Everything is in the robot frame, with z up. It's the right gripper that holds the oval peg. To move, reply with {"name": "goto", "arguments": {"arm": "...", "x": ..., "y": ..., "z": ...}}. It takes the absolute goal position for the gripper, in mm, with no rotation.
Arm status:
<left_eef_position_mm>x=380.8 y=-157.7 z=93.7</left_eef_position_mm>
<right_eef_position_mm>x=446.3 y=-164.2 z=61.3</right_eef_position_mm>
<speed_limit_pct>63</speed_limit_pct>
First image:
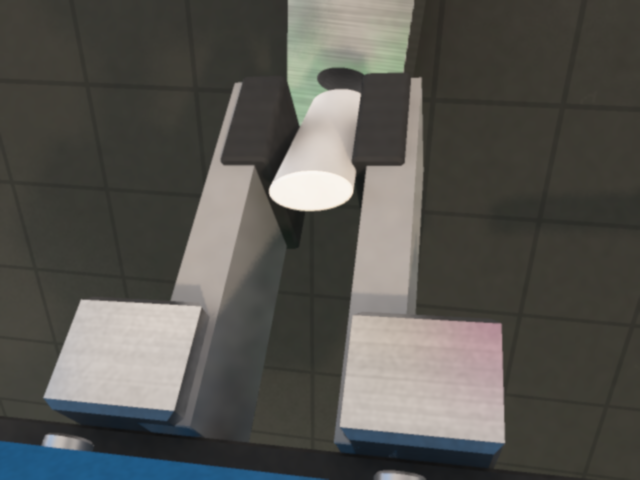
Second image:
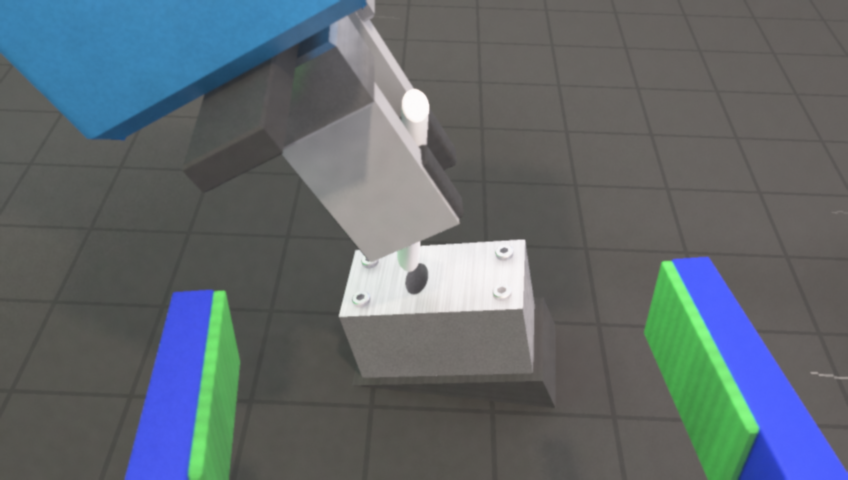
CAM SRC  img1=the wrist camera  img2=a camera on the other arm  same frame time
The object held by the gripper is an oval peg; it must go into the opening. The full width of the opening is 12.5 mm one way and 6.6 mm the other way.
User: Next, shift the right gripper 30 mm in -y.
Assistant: {"name": "goto", "arguments": {"arm": "right", "x": 446.3, "y": -194.2, "z": 61.3}}
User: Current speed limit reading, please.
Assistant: 63%
